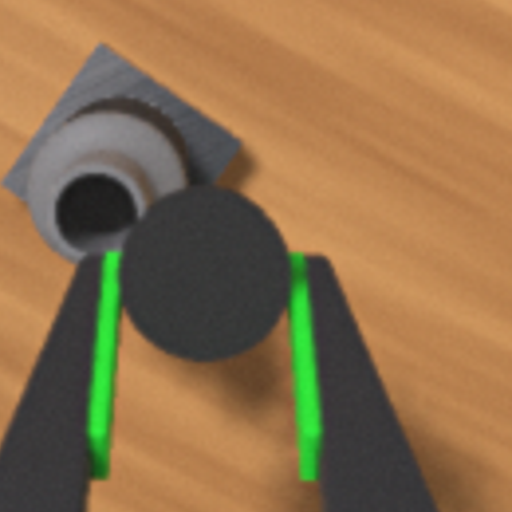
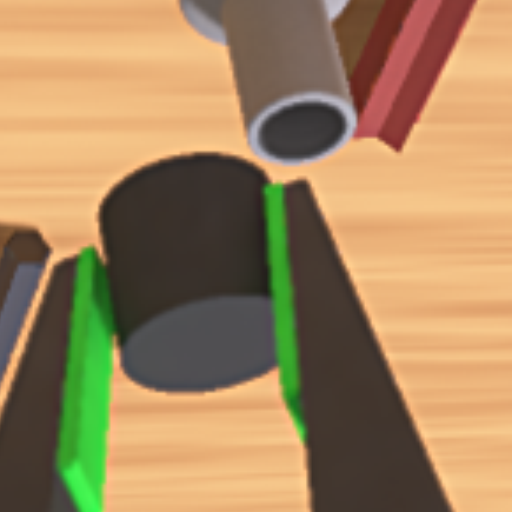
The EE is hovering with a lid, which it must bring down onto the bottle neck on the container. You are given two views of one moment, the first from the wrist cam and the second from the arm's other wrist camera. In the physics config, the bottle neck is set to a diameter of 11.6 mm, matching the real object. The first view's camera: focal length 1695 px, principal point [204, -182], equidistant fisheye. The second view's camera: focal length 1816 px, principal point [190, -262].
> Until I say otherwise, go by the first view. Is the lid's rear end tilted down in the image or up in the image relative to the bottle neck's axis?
up
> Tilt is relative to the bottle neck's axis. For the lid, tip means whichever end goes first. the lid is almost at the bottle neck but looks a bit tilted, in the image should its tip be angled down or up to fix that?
its tip should be angled up.
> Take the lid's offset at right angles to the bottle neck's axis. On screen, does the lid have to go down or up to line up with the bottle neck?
Up
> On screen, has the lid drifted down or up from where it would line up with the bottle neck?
Down
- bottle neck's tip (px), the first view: [95, 214]
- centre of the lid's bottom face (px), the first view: [204, 264]
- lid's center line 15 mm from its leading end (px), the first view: [204, 275]
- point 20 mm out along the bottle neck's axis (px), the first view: [83, 239]
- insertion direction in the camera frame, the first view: [0.00, 0.10, 0.99]
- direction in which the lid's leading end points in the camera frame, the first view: [0.00, 0.19, 0.98]
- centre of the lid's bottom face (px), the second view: [185, 202]
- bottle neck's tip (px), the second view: [302, 131]
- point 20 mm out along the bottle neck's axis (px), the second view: [342, 297]
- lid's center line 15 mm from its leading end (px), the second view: [212, 340]
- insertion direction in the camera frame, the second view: [-0.14, -0.62, 0.77]
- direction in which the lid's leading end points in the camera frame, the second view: [-0.17, -0.68, 0.71]
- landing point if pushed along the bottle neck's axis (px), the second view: [175, 144]
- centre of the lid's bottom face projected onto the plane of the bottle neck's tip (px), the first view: [204, 254]
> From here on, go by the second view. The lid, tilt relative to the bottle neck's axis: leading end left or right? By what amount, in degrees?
left, 1 degree
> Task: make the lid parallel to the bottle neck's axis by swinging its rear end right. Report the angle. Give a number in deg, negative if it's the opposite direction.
-1
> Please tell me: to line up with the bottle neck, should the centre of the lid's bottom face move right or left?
right
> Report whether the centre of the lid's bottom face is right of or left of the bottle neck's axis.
left
